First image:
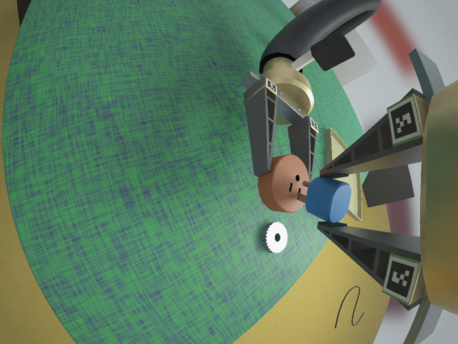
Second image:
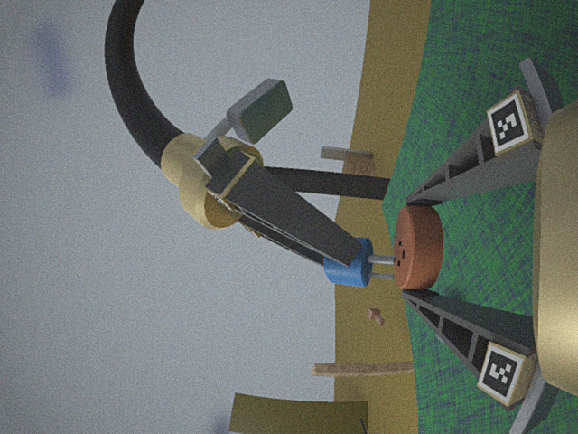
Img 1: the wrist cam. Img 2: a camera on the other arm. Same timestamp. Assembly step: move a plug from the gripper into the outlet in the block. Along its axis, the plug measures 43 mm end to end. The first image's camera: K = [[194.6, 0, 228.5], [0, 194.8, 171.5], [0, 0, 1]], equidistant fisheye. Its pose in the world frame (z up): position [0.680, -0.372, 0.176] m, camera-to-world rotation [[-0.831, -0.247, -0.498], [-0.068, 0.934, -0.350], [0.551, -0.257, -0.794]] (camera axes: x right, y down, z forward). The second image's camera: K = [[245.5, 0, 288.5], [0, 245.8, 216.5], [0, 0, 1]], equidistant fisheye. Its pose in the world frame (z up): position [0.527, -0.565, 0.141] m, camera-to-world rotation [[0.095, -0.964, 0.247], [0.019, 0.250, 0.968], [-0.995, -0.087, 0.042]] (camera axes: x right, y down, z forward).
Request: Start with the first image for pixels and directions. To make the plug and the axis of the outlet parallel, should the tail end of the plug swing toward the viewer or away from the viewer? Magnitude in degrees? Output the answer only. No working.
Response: Away, 7.4°
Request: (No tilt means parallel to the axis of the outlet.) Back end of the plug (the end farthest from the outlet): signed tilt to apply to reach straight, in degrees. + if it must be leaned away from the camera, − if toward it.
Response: 7.4°
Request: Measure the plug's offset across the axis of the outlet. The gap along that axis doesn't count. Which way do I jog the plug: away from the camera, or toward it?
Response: toward
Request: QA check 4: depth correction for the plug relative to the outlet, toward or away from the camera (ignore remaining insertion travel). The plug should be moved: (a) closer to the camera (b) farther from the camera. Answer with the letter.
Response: a
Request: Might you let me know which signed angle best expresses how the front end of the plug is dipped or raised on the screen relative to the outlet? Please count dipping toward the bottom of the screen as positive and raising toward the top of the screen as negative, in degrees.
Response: -15.3°
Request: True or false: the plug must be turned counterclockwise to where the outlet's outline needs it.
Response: False
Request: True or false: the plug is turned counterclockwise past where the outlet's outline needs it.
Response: True
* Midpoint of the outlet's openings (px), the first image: (296, 184)
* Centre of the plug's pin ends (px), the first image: (303, 189)
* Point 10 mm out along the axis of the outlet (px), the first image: (305, 183)
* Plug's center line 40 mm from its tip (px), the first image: (338, 202)
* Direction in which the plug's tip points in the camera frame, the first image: [-0.40, -0.19, 0.90]
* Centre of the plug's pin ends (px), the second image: (395, 264)
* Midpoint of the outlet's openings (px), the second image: (401, 253)
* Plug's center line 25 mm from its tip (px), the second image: (357, 261)
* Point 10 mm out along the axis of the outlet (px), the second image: (385, 253)
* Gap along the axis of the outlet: 3.1 mm
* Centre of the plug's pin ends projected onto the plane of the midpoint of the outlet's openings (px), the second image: (399, 265)
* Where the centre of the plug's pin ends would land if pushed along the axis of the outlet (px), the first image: (300, 189)
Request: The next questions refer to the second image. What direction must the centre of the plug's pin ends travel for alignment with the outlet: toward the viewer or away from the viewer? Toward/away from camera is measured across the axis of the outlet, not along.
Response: Toward
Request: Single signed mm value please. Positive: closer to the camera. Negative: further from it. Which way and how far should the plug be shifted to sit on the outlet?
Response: 2.7
